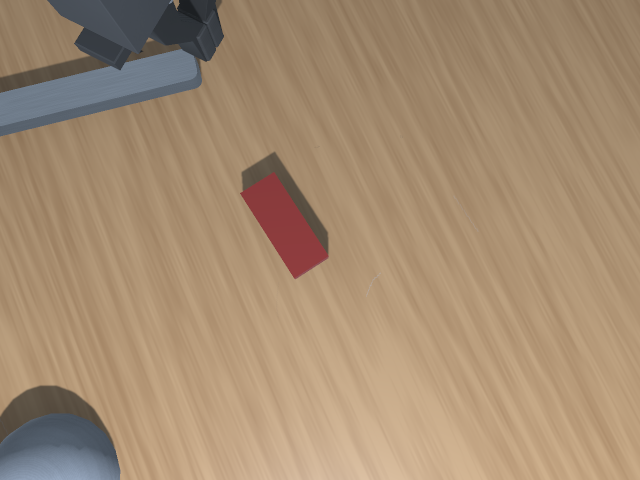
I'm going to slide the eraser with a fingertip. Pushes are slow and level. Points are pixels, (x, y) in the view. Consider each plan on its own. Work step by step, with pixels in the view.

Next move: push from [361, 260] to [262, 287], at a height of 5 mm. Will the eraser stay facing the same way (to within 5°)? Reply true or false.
Center of mass: [284, 226]
Looking along the push, its line passes 29 mm left of the center of mass.
Pushing on the left turns it clockwise.
Answer: false

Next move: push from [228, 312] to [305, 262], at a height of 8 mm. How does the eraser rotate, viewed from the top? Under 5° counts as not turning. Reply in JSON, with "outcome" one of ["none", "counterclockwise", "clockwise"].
Center of mass: [284, 226]
Looking along the push, its line passes 23 mm right of the center of mass.
Pushing on the right turns it counterclockwise.
Answer: {"outcome": "counterclockwise"}

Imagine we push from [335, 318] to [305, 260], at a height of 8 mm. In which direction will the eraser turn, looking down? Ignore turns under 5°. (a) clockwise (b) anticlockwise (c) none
Center of mass: [284, 226]
Looking along the push, its line passes 1 mm right of the center of mass.
That leaves almost no lever to turn it.
Answer: c

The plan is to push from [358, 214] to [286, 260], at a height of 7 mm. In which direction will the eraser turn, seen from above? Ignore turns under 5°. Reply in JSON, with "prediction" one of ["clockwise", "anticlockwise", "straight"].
Center of mass: [284, 226]
Looking along the push, its line passes 16 mm left of the center of mass.
Pushing on the left turns it clockwise.
Answer: {"prediction": "clockwise"}

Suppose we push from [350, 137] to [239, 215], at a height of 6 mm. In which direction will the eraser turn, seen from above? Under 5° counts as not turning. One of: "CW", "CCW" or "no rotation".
Center of mass: [284, 226]
Looking along the push, its line passes 19 mm right of the center of mass.
Pushing on the right turns it counterclockwise.
Answer: CCW

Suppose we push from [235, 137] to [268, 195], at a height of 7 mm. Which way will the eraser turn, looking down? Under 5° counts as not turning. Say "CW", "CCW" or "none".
Center of mass: [284, 226]
The line of the push goes through the center of mass.
That leaves almost no lever to turn it.
Answer: none
